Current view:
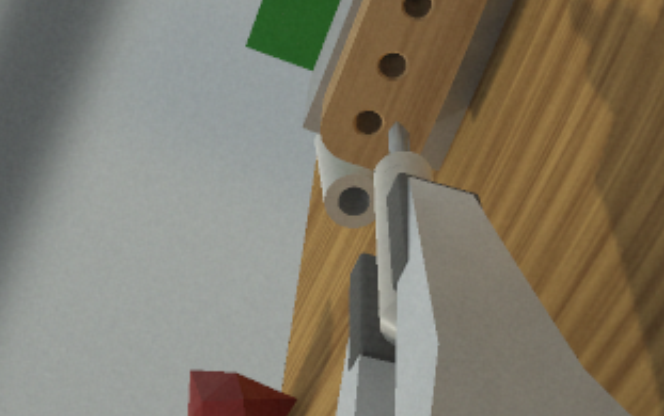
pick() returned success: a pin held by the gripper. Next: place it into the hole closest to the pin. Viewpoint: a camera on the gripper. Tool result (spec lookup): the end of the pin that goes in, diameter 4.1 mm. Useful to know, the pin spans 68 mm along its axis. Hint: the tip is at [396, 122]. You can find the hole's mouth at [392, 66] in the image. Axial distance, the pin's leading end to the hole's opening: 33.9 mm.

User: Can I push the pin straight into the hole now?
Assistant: Yes. It's lined up and straight, so guide it straight in.
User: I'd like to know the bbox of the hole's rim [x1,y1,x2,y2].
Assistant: [379, 53, 406, 78]
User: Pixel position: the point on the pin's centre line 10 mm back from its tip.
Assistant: [399, 143]
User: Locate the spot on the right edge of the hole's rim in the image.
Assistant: [406, 64]
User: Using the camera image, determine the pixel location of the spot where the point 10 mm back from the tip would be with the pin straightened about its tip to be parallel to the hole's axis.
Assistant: [399, 143]
